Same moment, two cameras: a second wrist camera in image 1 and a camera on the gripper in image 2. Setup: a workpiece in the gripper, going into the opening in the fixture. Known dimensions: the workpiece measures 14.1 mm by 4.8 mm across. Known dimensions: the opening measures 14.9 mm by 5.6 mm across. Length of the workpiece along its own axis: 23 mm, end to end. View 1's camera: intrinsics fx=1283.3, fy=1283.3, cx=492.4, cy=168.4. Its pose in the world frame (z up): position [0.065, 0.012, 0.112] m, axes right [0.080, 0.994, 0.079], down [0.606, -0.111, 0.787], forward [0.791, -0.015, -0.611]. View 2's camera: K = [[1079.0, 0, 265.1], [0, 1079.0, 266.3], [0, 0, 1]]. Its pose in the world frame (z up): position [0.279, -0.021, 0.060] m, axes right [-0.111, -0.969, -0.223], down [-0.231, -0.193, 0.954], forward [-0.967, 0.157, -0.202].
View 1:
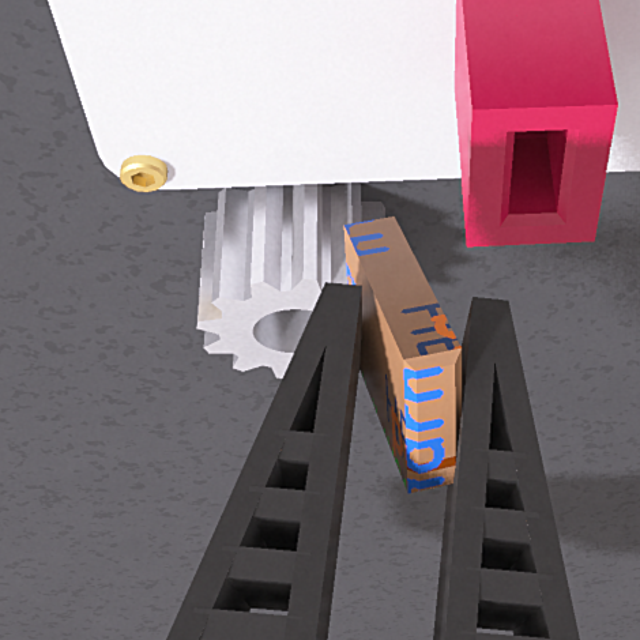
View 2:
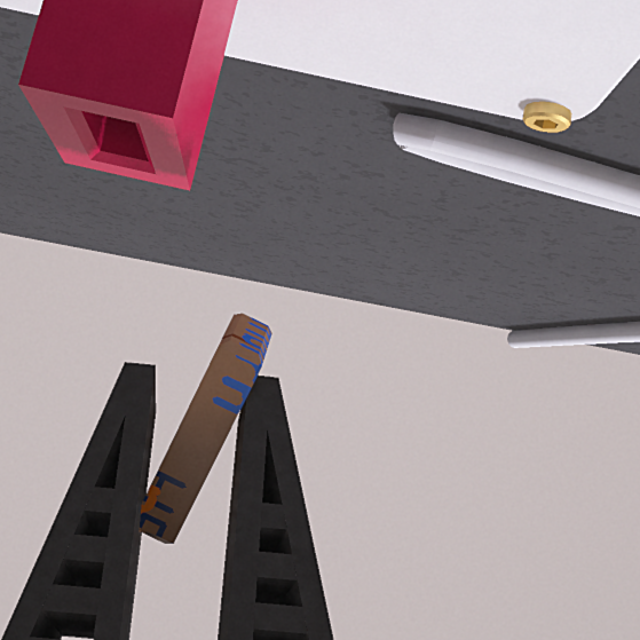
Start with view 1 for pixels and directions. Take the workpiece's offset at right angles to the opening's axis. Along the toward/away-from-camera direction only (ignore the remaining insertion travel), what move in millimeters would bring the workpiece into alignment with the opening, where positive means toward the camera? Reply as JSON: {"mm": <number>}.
{"mm": -6.7}
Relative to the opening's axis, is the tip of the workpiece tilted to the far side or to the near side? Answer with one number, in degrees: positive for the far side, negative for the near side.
+21.7
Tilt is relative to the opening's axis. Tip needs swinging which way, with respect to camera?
Toward the camera.
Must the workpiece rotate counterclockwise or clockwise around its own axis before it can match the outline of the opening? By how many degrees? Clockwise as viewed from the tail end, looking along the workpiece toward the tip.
2.9 degrees counterclockwise
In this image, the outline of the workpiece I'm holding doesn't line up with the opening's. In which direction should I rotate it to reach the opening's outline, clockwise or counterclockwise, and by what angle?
Counterclockwise, 2.9°.
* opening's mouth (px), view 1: (537, 180)
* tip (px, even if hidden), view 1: (370, 279)
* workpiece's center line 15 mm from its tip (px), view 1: (411, 373)
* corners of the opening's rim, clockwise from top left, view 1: (515, 137), (569, 135), (557, 219), (508, 221)
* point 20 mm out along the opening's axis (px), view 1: (558, 341)
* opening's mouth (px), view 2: (112, 142)
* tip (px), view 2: (250, 332)
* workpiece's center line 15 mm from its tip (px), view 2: (190, 453)
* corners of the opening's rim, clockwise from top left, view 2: (74, 112), (130, 124), (146, 169), (97, 159)
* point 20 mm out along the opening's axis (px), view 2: (62, 329)
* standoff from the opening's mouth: 15.3 mm
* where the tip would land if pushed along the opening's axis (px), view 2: (282, 195)
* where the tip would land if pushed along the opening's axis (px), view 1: (367, 154)
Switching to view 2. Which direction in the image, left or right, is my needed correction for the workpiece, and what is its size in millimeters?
Left, 18.6 mm
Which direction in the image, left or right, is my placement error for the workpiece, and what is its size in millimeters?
Right, 18.6 mm
